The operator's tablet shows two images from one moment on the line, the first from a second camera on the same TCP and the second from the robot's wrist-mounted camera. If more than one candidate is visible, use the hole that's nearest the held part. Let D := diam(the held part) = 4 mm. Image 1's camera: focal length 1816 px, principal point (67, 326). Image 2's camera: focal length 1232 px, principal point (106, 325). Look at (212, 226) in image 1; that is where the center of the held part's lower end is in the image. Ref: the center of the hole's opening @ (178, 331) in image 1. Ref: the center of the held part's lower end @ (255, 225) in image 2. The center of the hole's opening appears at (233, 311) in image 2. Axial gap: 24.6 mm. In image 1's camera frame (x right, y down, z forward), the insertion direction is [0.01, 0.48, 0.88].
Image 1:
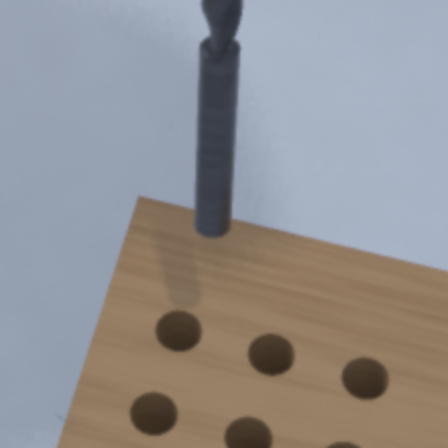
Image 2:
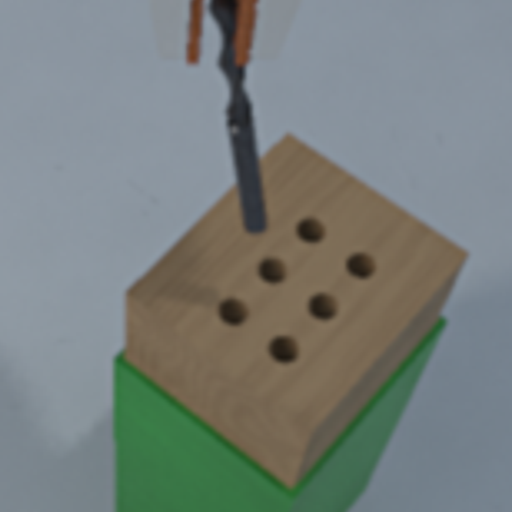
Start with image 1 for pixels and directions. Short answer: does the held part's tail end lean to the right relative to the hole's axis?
no

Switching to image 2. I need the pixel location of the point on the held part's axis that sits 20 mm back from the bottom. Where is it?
(243, 145)

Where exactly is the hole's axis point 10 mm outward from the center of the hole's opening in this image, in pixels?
(238, 282)

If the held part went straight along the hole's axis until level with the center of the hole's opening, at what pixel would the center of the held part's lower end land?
(242, 302)

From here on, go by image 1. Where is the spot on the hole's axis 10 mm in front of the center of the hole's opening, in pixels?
(182, 289)

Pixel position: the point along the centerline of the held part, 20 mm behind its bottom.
(218, 88)

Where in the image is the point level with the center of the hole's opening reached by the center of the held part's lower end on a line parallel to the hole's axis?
(199, 336)

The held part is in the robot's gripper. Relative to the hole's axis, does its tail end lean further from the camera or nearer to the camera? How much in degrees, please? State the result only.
further, 11 degrees

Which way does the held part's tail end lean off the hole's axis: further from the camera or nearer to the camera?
further

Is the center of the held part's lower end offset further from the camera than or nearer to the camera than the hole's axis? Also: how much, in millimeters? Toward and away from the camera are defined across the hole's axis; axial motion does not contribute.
nearer, 0.4 mm

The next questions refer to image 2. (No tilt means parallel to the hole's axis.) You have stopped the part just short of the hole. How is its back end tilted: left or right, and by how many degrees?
Left, 11°

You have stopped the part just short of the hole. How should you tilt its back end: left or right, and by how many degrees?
Right, 11°
